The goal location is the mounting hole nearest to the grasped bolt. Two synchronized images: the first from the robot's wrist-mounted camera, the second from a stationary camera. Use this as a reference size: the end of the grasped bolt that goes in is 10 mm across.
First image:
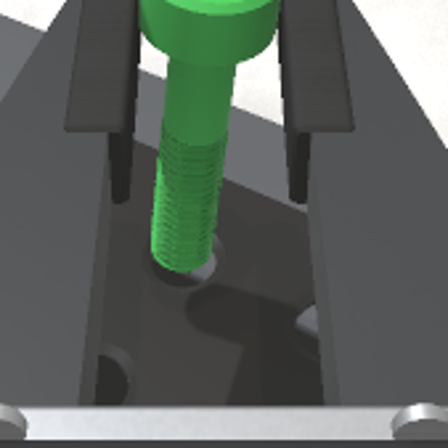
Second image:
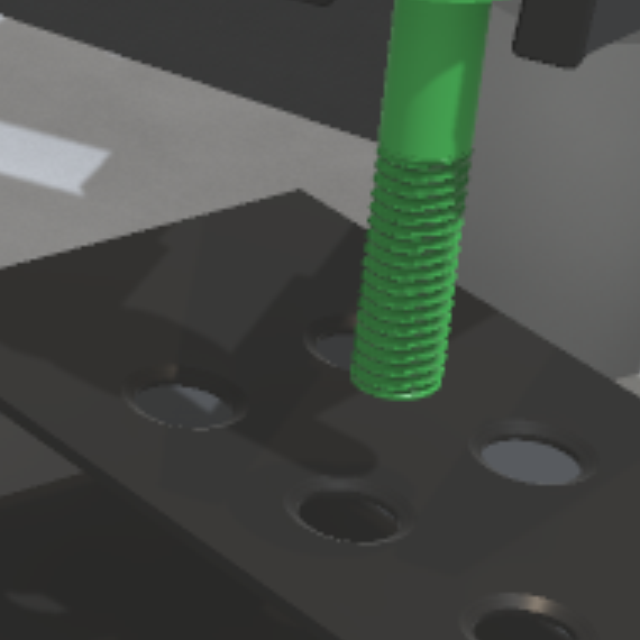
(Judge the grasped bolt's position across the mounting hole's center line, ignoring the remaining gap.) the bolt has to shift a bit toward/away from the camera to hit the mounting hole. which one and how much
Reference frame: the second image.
toward, 7.9 mm

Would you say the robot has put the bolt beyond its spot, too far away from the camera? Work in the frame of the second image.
Yes

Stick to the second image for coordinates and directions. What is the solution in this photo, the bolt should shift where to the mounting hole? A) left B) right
A

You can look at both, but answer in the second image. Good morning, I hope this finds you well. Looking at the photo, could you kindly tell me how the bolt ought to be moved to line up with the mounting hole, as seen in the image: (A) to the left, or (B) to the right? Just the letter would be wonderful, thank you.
A

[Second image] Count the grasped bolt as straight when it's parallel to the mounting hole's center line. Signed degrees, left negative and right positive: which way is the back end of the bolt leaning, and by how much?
-5°

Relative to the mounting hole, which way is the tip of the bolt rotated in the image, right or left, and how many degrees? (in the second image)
Right, 5 degrees
